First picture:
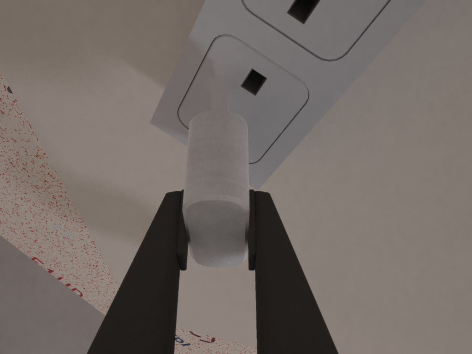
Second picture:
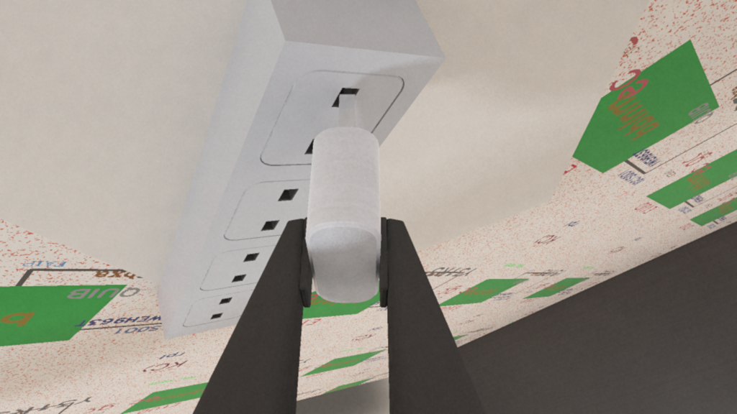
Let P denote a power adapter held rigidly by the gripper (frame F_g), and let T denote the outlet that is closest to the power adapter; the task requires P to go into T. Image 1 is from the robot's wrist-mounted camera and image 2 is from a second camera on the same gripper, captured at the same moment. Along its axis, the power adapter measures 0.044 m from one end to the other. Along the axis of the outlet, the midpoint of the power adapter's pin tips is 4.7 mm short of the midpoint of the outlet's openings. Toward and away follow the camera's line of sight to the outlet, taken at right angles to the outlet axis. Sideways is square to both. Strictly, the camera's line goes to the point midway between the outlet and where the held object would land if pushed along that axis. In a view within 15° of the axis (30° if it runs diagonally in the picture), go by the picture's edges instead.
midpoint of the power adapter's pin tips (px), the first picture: [220, 114]
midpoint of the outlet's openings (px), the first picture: [238, 106]
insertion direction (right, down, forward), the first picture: [0.33, -0.66, 0.68]
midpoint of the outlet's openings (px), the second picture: [330, 123]
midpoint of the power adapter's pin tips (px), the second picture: [348, 131]
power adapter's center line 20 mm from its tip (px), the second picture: [347, 188]
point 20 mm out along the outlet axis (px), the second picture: [352, 182]
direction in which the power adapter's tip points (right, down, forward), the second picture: [0.00, -0.81, 0.58]
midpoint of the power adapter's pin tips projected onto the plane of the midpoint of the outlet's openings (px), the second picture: [343, 118]
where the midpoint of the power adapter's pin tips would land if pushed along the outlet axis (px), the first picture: [226, 106]

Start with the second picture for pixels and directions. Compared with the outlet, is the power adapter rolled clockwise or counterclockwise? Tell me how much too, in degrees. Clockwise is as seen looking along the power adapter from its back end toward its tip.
counterclockwise, 25.0°

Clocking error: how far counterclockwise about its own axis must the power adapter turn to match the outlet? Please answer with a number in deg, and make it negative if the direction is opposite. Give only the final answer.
-25.0

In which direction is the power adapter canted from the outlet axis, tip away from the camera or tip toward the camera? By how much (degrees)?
away, 13.9°

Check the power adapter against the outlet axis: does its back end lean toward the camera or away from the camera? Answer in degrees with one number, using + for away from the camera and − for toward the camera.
-13.9

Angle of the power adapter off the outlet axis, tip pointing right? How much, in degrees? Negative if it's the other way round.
16.7

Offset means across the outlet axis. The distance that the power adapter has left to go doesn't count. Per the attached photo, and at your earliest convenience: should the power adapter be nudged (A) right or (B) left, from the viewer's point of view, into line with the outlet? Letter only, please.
B

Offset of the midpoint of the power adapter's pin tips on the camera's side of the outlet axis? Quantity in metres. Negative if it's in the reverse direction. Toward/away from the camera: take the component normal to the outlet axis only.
0.000

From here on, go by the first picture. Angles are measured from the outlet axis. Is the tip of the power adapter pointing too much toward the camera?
Yes

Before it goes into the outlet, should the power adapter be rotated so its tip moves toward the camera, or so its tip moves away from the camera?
It should be rotated so its tip moves away from the camera.
